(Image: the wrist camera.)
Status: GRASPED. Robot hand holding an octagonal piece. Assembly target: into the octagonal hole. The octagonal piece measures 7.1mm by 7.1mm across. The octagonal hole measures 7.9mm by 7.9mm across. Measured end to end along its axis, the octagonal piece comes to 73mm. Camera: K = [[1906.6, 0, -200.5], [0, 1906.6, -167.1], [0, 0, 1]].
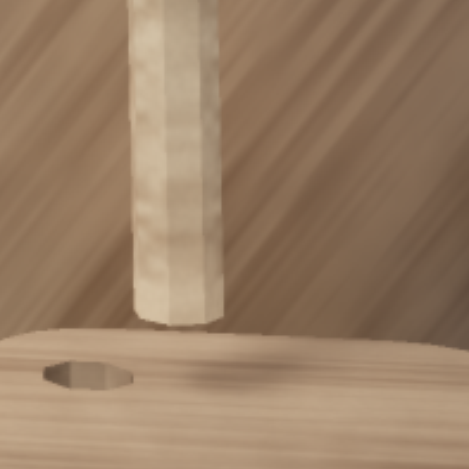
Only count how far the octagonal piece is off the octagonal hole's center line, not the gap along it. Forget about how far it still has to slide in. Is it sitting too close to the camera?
Yes

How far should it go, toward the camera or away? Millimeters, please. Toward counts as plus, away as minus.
-4.4 mm

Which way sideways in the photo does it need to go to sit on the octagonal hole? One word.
left

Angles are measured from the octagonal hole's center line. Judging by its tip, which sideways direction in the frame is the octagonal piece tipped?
Right
